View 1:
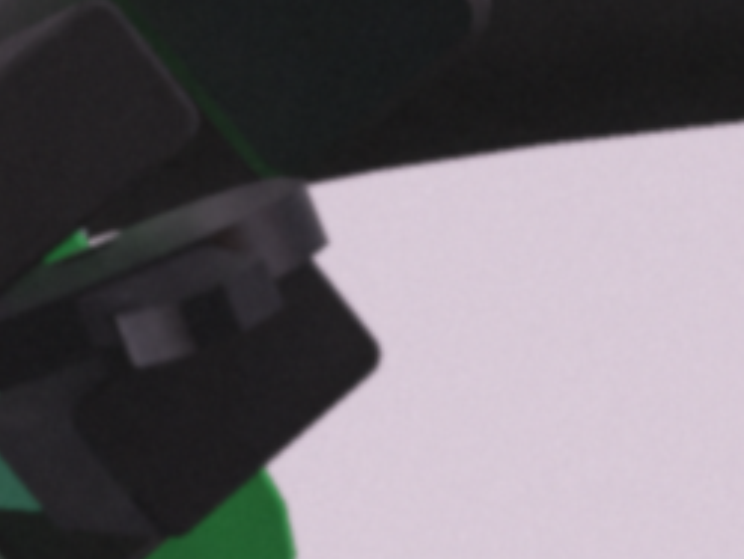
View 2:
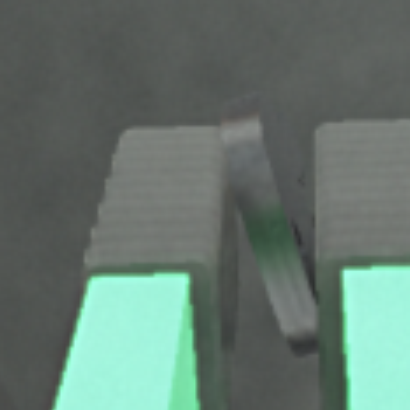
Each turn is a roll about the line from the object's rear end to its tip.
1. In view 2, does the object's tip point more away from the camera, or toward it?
away

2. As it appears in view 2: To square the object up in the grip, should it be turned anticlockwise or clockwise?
clockwise

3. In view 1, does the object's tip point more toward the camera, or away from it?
toward
